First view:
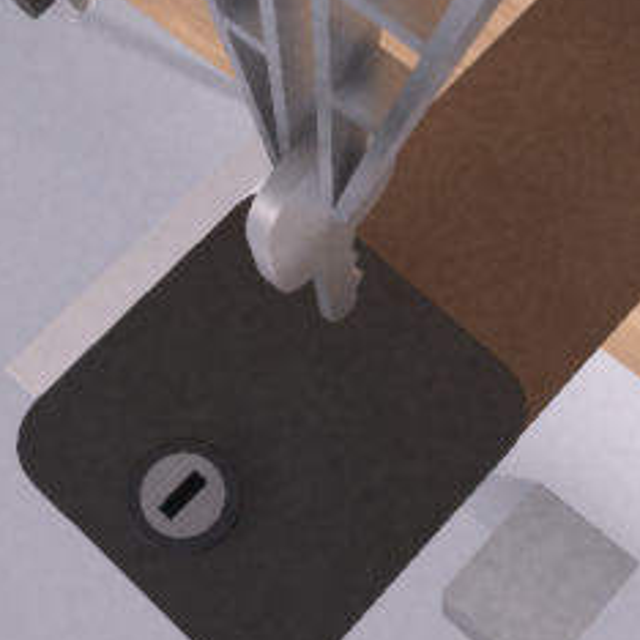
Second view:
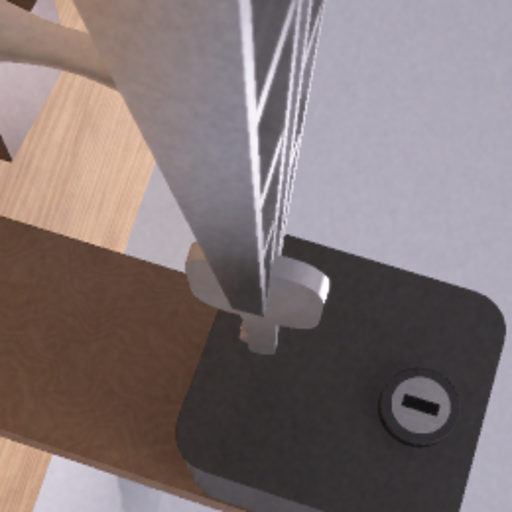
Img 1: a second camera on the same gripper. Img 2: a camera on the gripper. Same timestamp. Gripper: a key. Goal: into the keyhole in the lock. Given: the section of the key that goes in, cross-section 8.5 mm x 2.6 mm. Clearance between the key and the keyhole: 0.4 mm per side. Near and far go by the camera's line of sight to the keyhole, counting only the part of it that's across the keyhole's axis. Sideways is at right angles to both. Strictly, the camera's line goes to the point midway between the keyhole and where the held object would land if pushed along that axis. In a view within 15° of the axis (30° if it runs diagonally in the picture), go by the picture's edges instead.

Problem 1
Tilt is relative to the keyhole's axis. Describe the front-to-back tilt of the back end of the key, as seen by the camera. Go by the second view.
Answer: Leaning toward the camera
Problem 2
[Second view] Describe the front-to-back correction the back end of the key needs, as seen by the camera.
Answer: Leaning away from the camera
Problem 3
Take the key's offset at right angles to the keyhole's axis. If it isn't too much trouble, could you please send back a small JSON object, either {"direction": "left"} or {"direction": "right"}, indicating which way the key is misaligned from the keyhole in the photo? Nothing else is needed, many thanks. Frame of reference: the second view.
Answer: {"direction": "left"}
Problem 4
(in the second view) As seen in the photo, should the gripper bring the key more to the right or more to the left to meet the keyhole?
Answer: It should bring it more to the right.
